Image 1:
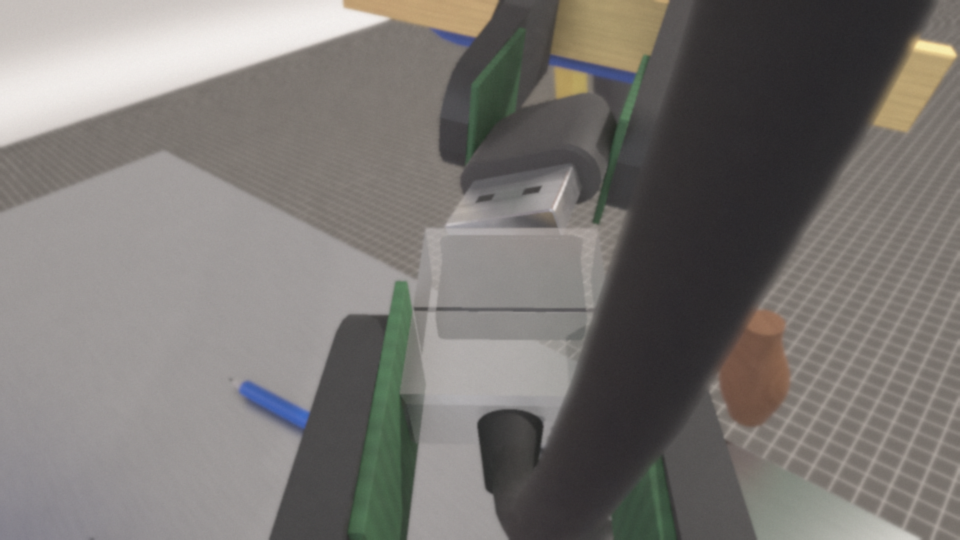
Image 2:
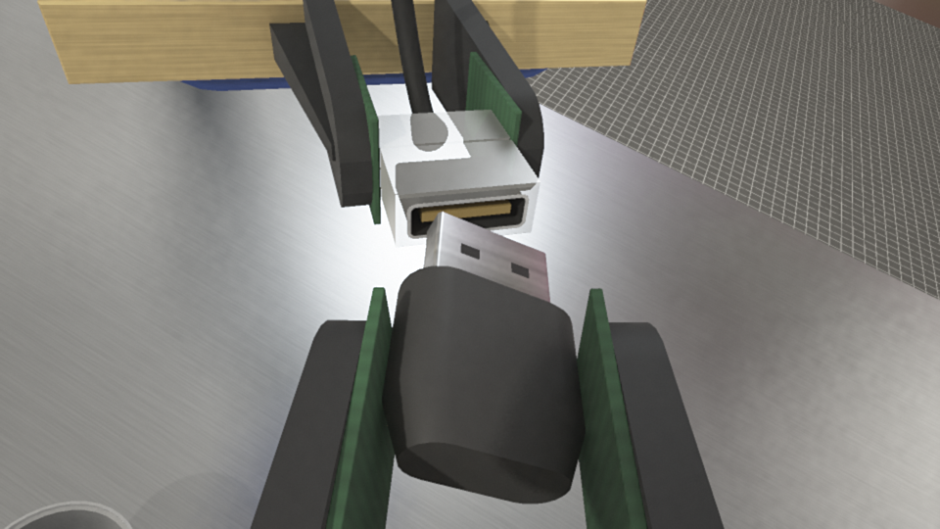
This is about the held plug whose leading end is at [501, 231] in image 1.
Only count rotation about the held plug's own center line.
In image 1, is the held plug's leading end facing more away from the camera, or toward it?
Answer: toward
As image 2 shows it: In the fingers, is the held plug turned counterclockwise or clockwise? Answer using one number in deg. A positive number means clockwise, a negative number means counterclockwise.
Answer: 28
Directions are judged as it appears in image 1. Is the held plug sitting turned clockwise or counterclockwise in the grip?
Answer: counterclockwise
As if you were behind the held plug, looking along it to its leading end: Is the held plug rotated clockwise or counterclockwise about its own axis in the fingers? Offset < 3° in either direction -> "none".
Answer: clockwise
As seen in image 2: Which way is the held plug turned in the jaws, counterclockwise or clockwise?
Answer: clockwise
